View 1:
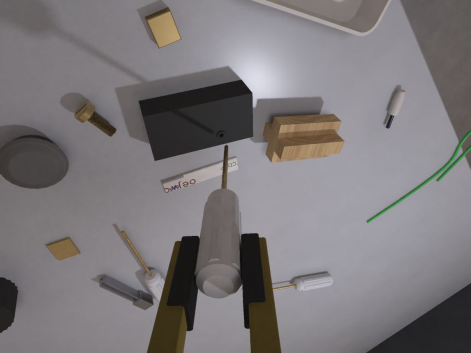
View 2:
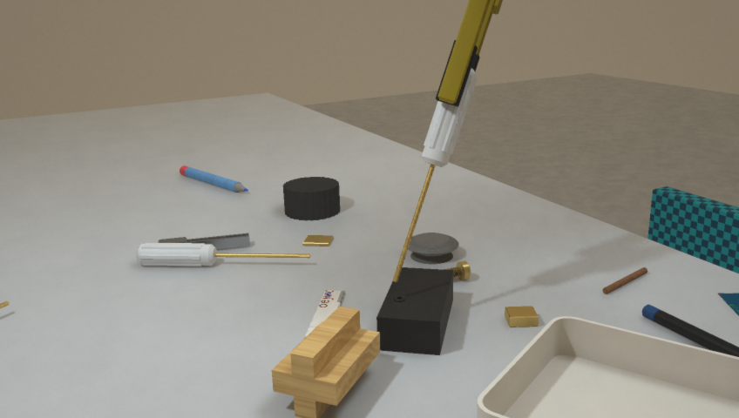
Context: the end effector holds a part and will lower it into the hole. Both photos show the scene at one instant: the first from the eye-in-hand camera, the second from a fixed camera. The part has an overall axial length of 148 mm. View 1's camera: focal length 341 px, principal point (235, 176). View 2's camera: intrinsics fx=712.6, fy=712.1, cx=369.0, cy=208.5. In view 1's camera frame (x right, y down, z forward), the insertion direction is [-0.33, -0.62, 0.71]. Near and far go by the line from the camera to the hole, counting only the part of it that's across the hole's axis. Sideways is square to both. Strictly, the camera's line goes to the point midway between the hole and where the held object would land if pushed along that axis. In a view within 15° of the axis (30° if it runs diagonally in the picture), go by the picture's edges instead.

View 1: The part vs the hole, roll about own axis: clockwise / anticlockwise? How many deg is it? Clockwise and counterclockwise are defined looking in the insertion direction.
Unclear from this view: probably between 43 degrees clockwise and 12 degrees anticlockwise. I'd look again from closer, or from another side.
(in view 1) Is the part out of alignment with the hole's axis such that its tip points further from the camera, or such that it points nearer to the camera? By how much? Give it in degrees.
22 degrees further
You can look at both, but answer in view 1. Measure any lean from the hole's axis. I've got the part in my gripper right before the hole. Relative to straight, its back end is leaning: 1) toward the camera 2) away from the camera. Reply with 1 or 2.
1
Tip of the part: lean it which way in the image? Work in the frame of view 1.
Left
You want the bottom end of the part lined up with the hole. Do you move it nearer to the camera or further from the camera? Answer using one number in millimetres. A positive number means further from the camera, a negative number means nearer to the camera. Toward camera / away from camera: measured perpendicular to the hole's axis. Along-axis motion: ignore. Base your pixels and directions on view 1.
-2.8
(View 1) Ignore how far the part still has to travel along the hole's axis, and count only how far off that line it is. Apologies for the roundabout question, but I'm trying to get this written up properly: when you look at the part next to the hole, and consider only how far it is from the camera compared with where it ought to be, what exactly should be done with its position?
Move it closer to the camera
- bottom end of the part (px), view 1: (226, 146)
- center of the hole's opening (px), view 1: (221, 135)
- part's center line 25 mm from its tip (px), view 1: (225, 159)
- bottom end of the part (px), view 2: (394, 281)
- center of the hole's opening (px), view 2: (399, 298)
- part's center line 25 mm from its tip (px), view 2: (406, 246)
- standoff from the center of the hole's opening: 11.9 mm
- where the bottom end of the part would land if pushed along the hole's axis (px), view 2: (395, 297)
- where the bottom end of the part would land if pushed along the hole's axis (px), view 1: (221, 138)
